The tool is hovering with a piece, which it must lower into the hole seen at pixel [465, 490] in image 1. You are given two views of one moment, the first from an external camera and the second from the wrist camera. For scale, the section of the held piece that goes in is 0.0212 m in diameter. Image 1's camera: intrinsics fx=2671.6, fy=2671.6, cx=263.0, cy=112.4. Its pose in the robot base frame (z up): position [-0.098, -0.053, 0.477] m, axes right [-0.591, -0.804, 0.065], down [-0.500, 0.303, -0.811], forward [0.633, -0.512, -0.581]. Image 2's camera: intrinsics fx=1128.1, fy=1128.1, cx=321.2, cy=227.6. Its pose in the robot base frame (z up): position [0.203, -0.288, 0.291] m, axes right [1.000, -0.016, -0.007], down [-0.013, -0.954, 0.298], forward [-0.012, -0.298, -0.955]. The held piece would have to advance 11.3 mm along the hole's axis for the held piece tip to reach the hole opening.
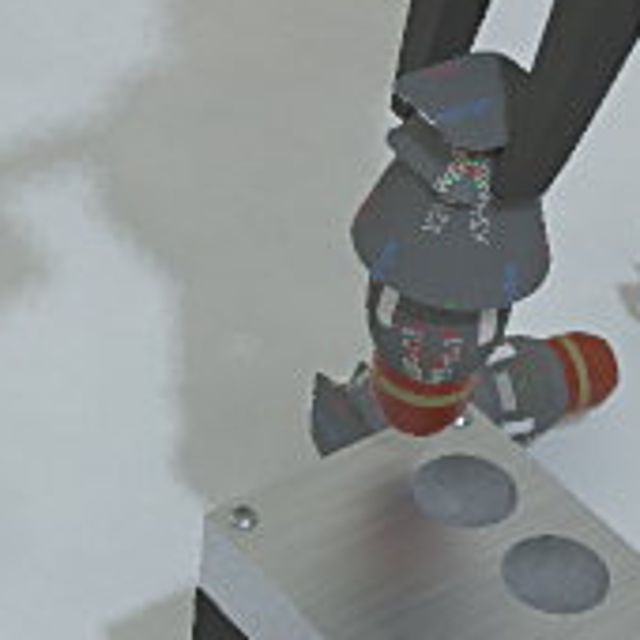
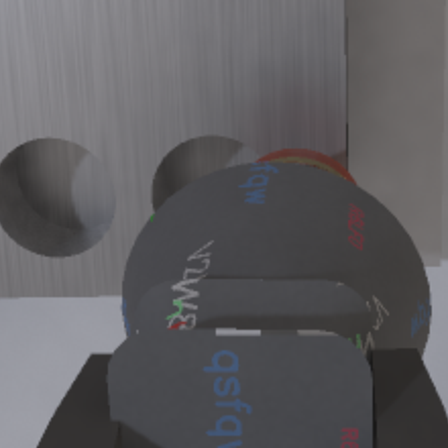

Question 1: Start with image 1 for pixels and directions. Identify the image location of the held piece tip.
[415, 410]
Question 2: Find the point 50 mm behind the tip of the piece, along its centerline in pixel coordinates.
[456, 218]
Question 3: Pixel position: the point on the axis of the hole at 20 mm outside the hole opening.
[476, 417]
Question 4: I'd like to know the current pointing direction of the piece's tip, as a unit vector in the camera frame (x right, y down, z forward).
[-0.13, 0.80, 0.59]
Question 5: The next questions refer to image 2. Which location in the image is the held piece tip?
[299, 201]
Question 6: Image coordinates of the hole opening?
[213, 196]
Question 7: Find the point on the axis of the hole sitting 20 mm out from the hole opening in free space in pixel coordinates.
[200, 231]
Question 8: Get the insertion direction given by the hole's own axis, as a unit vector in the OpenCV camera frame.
[0.01, -0.30, 0.95]
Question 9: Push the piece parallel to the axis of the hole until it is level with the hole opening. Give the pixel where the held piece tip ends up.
[301, 183]
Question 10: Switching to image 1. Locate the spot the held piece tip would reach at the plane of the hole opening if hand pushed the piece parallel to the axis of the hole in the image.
[409, 450]
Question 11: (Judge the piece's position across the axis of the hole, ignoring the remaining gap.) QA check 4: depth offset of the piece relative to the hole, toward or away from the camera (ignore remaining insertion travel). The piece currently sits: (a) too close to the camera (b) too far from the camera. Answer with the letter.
b
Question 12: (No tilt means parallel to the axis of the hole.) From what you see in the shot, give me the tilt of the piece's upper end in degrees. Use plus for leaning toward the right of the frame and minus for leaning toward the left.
4°
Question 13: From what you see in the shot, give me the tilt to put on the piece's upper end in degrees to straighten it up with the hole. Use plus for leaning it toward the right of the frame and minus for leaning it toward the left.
-4°
